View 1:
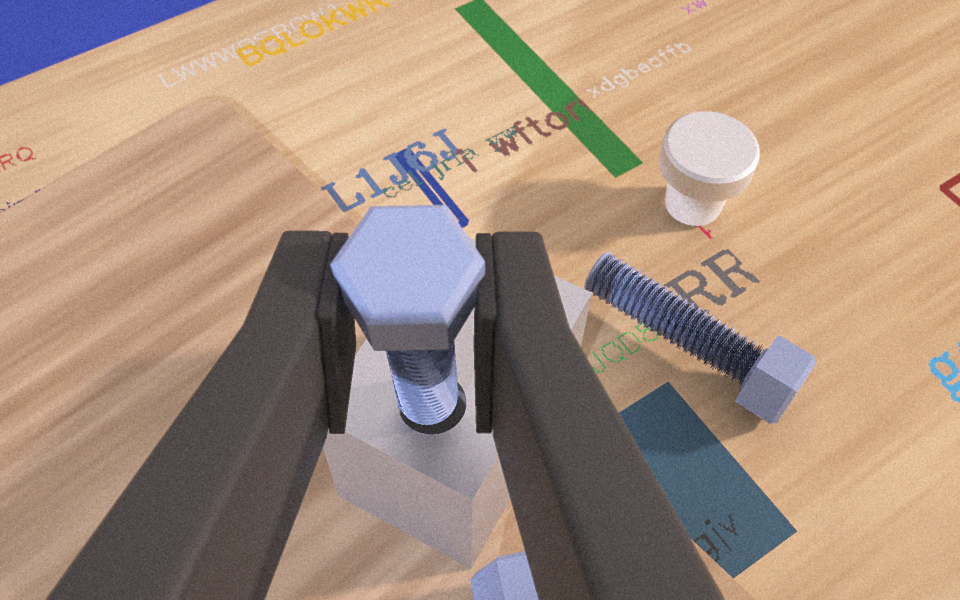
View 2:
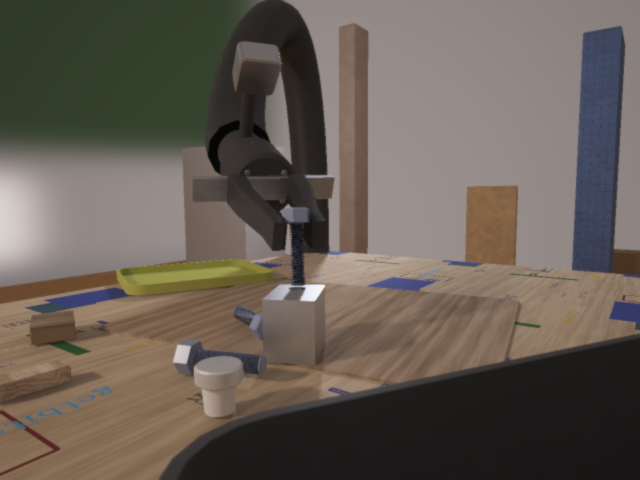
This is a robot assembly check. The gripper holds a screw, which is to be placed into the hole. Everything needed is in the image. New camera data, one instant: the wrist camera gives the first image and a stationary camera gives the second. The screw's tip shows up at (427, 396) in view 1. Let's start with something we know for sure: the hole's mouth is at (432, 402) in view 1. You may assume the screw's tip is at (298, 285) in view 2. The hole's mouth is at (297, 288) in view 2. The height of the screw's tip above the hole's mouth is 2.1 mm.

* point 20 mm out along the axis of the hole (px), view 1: (428, 352)
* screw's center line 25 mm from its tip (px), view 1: (420, 347)
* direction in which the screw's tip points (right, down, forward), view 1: [0.00, 0.43, 0.90]
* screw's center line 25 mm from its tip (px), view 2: (297, 251)
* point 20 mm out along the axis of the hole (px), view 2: (297, 261)
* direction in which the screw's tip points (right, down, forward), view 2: [0.04, 1.00, -0.02]
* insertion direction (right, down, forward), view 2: [0.01, 1.00, 0.10]
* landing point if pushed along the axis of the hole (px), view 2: (298, 288)
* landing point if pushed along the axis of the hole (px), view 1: (428, 401)
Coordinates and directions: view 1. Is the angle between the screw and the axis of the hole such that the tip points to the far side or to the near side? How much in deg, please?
7 degrees to the far side
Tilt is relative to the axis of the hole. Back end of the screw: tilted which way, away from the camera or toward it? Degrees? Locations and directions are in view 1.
Toward the camera, 7°
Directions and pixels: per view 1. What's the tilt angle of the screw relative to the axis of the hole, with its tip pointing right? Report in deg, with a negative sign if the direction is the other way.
1
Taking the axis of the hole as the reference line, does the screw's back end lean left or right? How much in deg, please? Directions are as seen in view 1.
1 degree left
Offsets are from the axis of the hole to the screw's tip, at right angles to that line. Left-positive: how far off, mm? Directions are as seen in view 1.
1 mm
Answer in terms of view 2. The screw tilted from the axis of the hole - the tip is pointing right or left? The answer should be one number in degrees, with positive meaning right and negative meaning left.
1
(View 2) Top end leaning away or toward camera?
away
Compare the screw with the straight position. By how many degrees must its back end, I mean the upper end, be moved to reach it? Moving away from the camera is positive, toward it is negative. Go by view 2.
-7°
